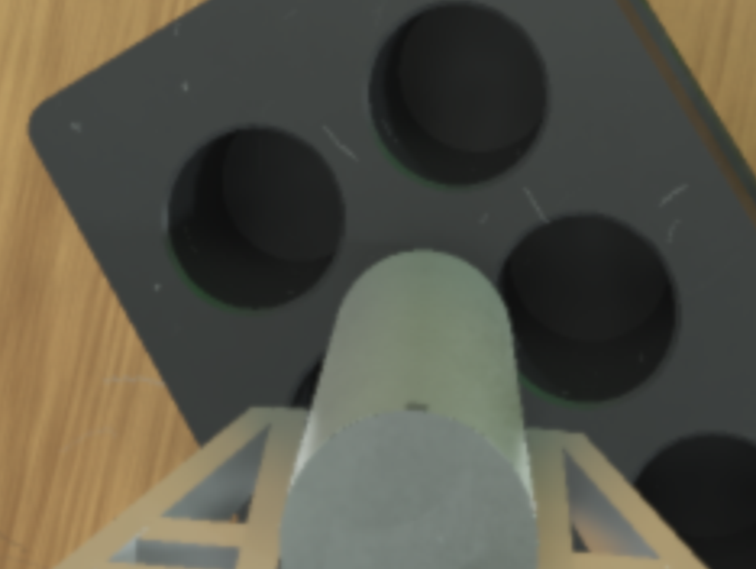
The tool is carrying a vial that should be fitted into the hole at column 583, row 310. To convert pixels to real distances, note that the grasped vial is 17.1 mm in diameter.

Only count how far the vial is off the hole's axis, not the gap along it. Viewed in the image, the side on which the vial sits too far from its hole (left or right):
Left
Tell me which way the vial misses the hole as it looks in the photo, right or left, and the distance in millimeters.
Left, 15.5 millimeters
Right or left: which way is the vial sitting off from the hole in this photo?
left
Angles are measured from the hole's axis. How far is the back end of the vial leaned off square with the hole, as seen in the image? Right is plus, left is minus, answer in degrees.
5°
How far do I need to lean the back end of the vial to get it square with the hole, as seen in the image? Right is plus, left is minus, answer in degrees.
-5°
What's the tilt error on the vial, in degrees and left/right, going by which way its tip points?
5° left
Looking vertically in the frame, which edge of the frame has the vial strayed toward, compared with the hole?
The bottom edge
